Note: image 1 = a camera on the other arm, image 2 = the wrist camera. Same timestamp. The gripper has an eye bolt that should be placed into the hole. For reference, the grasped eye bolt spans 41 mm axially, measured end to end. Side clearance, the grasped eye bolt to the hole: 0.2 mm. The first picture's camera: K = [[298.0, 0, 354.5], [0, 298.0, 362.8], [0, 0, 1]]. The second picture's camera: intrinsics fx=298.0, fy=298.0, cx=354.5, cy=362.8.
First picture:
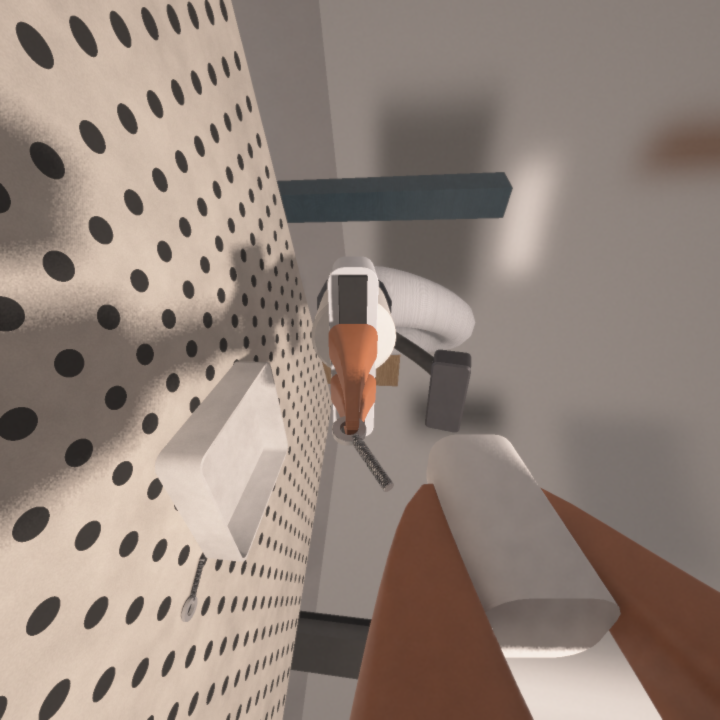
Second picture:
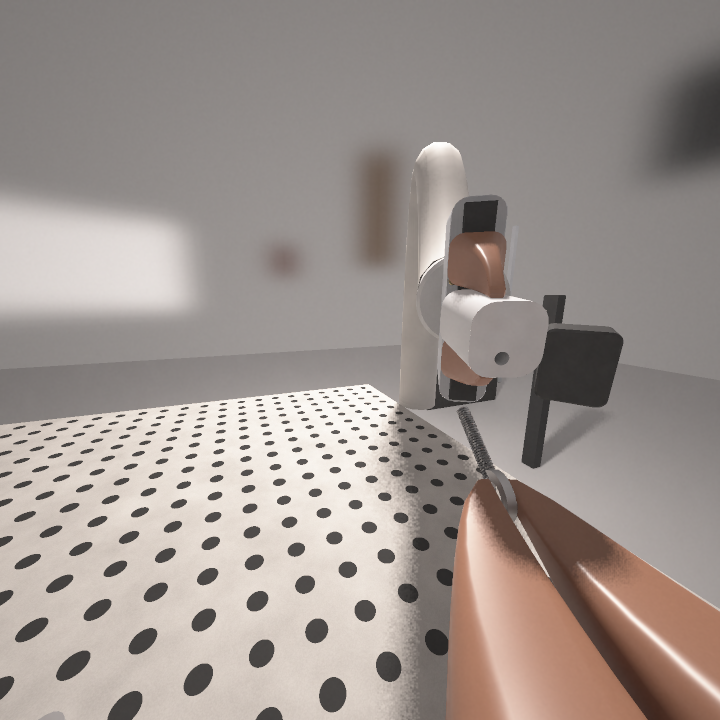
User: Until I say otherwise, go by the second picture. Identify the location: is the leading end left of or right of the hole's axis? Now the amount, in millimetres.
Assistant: left, 12.4 mm
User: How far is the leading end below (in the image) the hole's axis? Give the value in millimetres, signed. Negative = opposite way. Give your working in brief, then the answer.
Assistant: Leading end at (462, 409), hole at (501, 358)
Gap along the axis ≈ 1.3 mm
Pushed straight in, it lands at (461, 408)
Its miss has a component of 50.7 px down in the image
Scale that way ≈ 2.43 px/mm
Offset = 50.7 / 2.43 = 20.9 mm
Answer: +20.9
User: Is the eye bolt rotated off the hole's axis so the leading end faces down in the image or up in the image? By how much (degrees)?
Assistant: up, 28°
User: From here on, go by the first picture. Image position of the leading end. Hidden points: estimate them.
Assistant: (389, 487)
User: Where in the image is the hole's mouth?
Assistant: (448, 465)
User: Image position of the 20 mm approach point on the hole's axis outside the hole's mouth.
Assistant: (435, 429)
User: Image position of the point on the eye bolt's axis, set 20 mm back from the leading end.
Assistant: (363, 449)
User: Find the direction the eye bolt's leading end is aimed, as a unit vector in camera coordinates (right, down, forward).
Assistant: [0.48, 0.52, -0.71]
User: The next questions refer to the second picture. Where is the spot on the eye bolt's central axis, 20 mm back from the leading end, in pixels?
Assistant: (482, 457)
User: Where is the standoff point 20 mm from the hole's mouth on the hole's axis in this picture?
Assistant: (529, 378)
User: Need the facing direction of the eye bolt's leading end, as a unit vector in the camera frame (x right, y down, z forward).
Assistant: [-0.10, -0.73, 0.67]
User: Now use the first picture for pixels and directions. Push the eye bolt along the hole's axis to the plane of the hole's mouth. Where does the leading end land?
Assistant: (389, 490)
